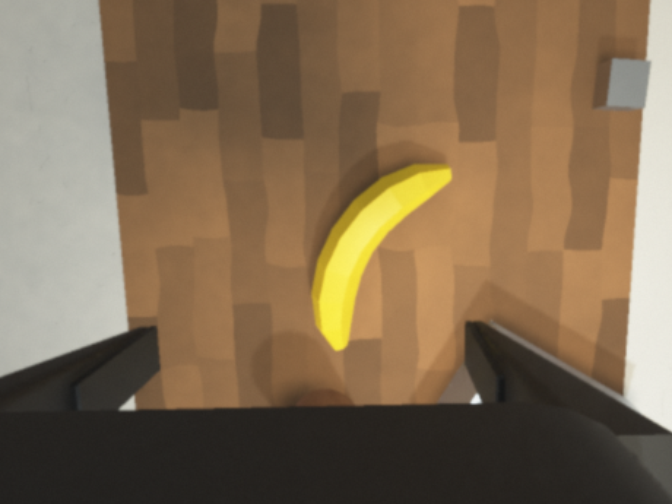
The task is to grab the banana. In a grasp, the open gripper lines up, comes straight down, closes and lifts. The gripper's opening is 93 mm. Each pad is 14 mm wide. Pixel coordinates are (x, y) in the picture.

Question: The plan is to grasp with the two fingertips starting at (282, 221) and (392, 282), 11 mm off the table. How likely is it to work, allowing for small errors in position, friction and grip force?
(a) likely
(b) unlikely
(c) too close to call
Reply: a
